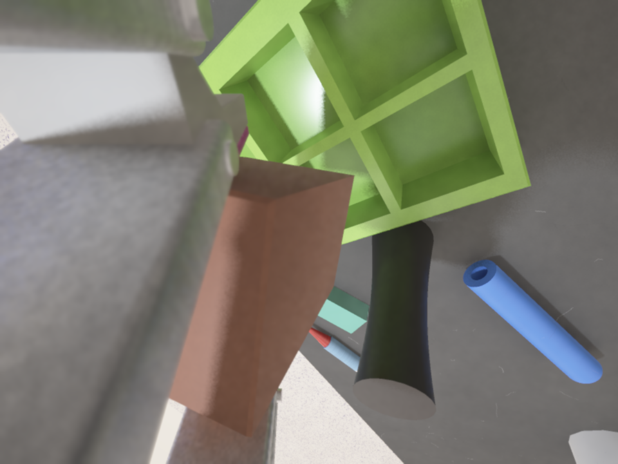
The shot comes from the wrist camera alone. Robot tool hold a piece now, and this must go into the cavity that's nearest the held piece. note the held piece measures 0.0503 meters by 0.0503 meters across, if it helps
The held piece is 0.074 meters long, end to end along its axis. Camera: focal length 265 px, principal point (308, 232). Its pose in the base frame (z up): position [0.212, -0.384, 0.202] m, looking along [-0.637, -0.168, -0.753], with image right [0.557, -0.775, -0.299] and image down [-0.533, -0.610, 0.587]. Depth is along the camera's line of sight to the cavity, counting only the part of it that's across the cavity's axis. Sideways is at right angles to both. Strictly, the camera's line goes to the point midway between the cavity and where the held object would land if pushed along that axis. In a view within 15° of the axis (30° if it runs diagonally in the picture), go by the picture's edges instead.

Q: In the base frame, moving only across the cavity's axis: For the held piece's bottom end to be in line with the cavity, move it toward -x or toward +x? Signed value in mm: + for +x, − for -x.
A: -4.1
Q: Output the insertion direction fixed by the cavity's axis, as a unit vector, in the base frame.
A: [0.00, 0.00, -1.00]
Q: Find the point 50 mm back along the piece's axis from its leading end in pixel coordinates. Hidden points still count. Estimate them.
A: (222, 258)
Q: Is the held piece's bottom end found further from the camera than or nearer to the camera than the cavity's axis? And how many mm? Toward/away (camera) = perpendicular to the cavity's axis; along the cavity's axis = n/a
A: nearer, 7.1 mm
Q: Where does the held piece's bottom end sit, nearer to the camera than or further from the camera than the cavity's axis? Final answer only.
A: nearer
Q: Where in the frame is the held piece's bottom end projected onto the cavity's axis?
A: (309, 245)
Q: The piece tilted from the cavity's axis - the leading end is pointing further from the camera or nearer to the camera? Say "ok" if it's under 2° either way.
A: further
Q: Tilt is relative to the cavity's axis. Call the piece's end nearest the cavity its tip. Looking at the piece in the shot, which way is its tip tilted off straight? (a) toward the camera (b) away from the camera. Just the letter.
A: b
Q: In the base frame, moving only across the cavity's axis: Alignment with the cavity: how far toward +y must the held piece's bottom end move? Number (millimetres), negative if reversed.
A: -14.3
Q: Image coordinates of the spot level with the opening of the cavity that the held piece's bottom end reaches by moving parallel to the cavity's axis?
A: (319, 175)
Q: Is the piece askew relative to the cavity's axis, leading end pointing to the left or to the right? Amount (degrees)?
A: right, 11°
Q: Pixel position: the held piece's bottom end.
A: (290, 221)
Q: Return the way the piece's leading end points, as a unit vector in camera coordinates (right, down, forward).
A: [0.32, -0.25, 0.91]
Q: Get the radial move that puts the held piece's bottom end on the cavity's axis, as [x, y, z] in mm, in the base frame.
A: [-4.1, -14.3, 0.0]
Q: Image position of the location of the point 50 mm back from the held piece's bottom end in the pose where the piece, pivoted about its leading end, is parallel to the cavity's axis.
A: (234, 310)
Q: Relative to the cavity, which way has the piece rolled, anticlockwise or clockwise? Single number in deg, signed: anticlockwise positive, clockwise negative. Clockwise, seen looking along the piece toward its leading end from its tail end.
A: -35
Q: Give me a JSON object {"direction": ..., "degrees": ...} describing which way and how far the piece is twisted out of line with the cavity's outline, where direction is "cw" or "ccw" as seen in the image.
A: {"direction": "cw", "degrees": 35}
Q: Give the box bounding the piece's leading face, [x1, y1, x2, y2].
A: [240, 159, 352, 283]
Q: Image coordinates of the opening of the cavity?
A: (333, 194)
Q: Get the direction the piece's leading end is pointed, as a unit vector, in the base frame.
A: [-0.27, -0.25, -0.93]
